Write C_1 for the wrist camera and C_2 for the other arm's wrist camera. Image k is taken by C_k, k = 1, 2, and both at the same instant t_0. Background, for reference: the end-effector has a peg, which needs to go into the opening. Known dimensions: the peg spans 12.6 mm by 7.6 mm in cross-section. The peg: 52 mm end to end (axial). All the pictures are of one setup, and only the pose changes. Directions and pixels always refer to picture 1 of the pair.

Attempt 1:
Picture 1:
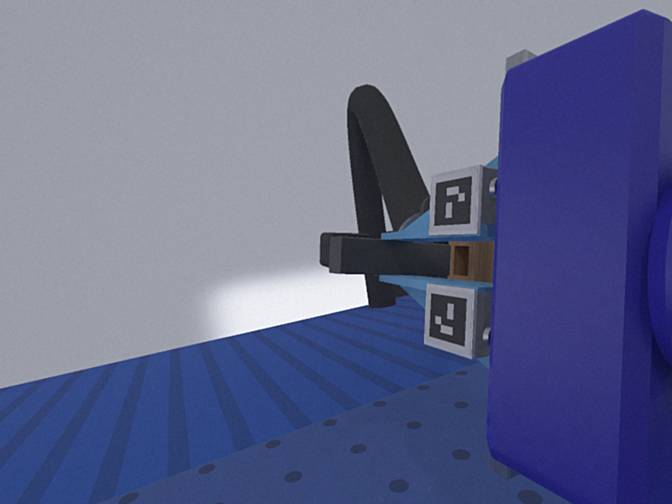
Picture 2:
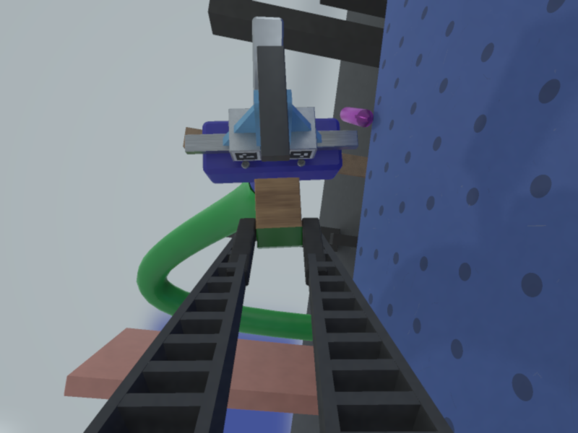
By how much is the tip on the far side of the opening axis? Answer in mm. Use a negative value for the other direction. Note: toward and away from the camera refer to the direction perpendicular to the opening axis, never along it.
0.0
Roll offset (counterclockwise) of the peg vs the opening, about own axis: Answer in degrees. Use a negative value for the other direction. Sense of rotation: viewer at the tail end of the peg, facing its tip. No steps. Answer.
0
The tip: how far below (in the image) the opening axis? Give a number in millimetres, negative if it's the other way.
0.0
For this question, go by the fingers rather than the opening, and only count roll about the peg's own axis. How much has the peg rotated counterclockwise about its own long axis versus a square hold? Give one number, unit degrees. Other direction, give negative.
0
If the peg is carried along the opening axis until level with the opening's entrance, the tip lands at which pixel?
(461, 260)

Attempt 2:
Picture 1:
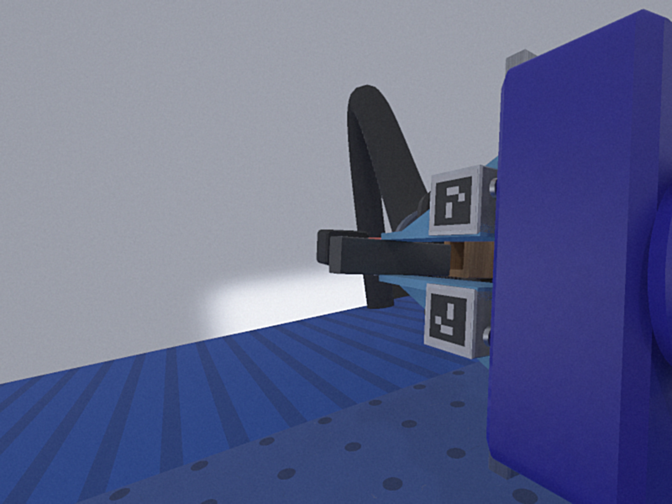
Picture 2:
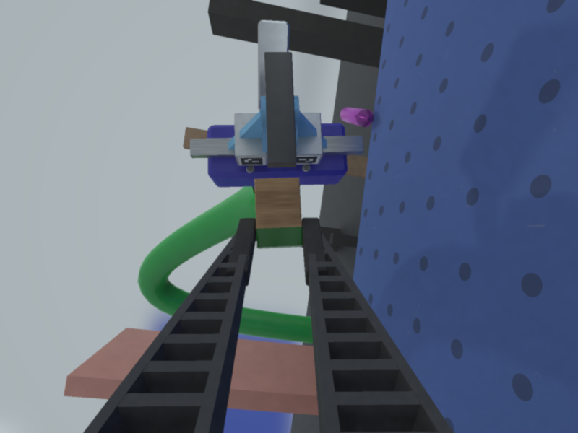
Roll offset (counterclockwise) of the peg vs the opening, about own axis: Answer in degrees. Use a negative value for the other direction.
0
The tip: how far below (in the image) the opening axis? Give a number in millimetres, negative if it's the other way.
2.7
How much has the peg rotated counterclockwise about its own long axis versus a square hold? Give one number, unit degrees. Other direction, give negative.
0
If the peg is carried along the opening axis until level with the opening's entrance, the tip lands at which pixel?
(456, 260)

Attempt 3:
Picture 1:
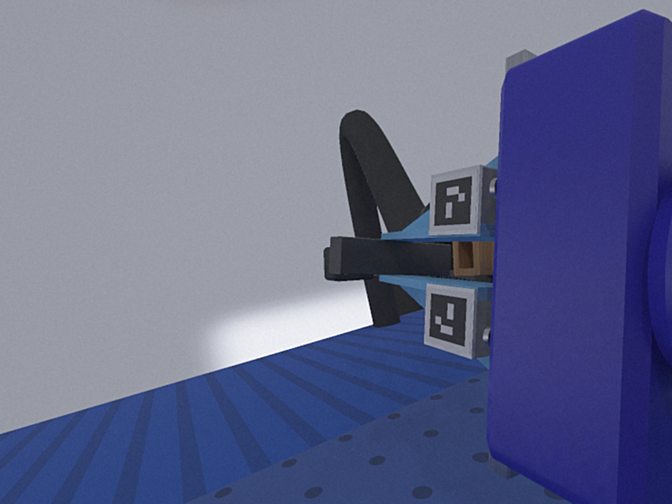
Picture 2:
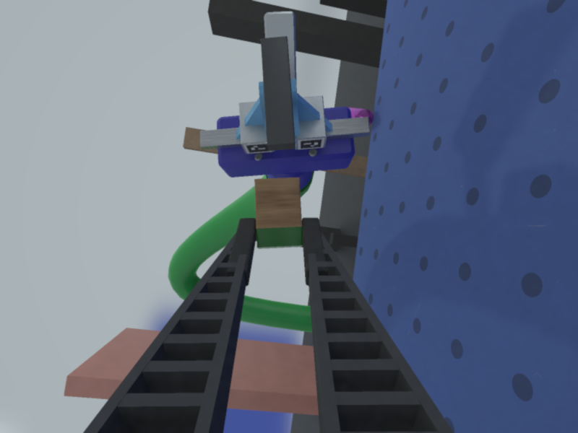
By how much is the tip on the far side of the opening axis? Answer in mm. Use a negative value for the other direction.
-2.6
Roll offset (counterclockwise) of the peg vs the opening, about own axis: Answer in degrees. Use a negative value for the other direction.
-6
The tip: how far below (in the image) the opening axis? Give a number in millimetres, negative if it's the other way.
2.8
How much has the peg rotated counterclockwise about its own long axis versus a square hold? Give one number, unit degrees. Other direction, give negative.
0
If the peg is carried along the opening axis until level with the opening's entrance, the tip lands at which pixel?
(470, 260)

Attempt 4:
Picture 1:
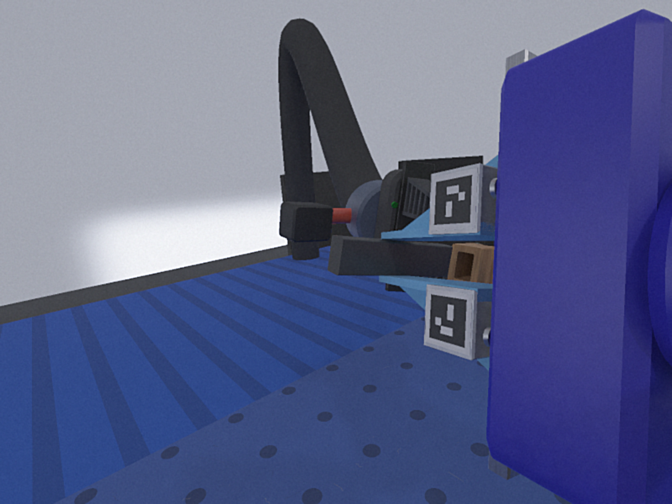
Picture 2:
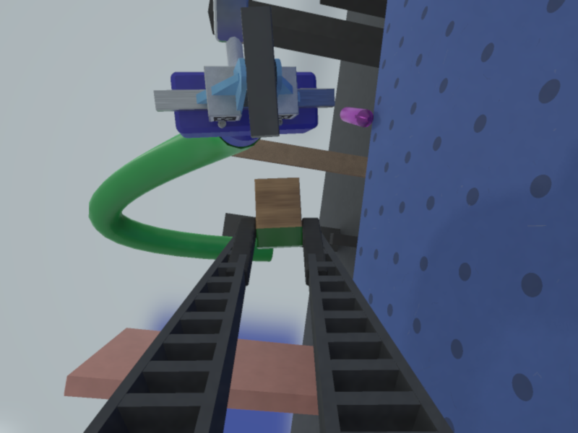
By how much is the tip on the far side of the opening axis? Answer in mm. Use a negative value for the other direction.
-1.2
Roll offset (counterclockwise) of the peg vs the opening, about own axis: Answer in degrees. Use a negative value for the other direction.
-2
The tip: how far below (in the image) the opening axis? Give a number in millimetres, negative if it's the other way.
-3.8
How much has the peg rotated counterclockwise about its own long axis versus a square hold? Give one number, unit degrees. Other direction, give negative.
-10
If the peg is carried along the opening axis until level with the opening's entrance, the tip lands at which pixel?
(465, 257)

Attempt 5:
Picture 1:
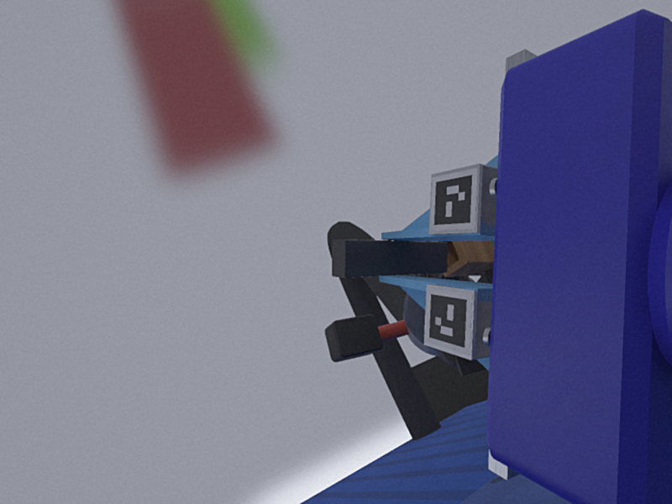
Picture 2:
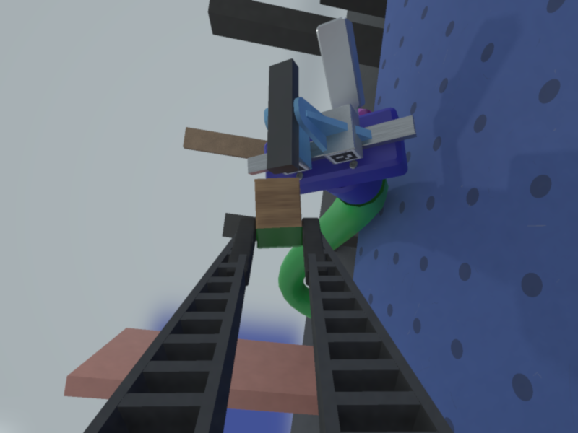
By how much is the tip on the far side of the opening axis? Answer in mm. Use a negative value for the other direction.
-0.9
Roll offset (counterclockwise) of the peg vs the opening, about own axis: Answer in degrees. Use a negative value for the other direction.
-30
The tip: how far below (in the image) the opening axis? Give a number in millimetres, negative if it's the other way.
2.8
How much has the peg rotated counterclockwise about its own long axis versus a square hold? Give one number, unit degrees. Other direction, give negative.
0
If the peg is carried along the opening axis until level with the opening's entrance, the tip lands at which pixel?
(449, 257)
